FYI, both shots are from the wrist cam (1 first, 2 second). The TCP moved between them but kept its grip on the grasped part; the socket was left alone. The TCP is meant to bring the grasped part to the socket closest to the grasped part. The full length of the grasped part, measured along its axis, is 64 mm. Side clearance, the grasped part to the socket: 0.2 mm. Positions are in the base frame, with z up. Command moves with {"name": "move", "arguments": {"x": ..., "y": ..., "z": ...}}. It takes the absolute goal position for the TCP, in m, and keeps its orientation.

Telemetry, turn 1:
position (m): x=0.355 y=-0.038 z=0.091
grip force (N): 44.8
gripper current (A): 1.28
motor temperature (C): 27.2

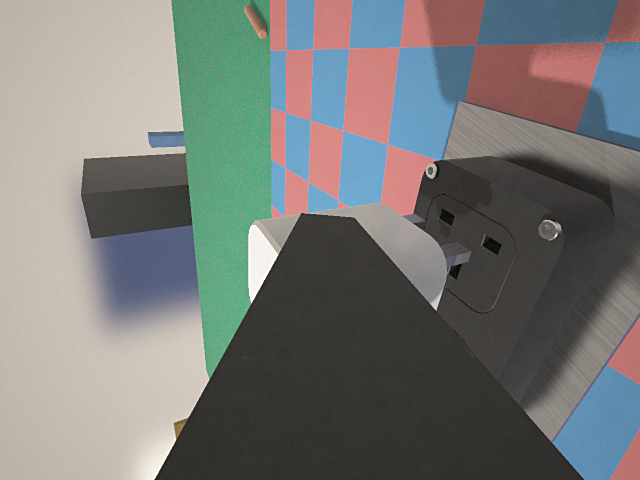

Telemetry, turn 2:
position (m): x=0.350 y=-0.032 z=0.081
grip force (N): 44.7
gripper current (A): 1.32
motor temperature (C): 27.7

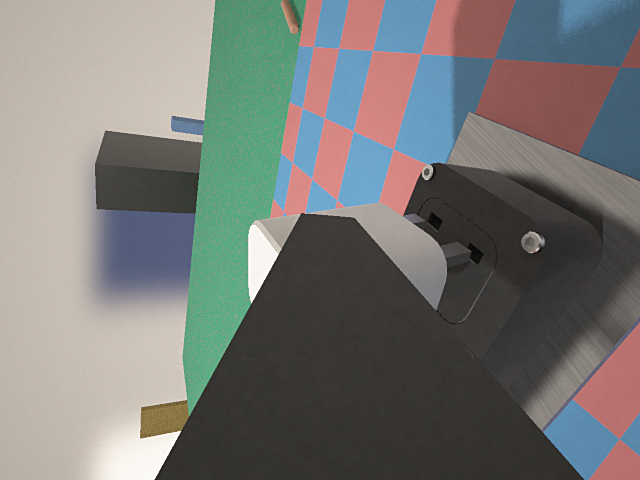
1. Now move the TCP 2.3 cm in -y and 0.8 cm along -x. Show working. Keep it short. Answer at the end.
Now at x=0.350 y=-0.032 z=0.081
Move by x=-0.008 y=-0.023 z=0.000
x: 0.350 - 0.008 = 0.342
y: -0.032 - 0.023 = -0.055
z: 0.081 + 0.000 = 0.081
Answer: {"name": "move", "arguments": {"x": 0.342, "y": -0.055, "z": 0.081}}
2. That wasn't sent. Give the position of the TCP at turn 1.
x=0.355 y=-0.038 z=0.091
